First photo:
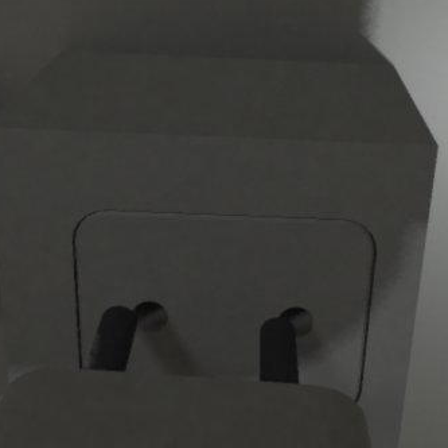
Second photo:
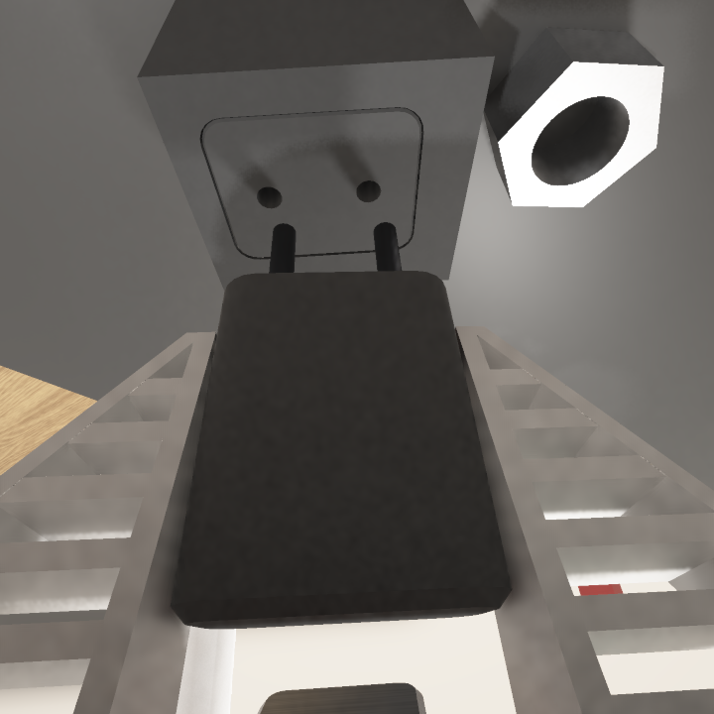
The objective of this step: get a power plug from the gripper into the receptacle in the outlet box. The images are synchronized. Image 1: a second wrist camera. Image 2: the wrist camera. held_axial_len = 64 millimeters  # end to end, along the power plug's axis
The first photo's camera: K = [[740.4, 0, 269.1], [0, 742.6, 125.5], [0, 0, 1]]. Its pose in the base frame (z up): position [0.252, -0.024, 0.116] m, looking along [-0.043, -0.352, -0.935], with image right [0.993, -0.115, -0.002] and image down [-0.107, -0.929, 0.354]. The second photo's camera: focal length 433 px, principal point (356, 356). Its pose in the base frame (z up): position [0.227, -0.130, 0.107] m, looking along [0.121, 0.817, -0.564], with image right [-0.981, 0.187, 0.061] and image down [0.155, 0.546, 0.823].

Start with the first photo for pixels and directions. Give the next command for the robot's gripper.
Turn the power plug 3 degrees anticlockwise, as seen from its tail end. Move the power plug 2.9 mm to the right and 3.4 mm away from the viewer. Then slide it straight in.
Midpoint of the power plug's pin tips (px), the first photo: (199, 324)
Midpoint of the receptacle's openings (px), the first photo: (222, 319)
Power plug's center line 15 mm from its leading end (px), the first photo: (188, 413)
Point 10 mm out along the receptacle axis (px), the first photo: (217, 370)
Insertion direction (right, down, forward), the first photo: [0.00, -0.35, 0.94]
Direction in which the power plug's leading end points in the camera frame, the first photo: [-0.01, -0.35, 0.93]
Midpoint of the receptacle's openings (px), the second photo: (319, 194)
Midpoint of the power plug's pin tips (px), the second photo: (334, 230)
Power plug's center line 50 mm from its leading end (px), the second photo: (341, 493)
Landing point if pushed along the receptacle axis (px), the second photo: (333, 209)
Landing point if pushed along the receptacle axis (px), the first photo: (203, 295)
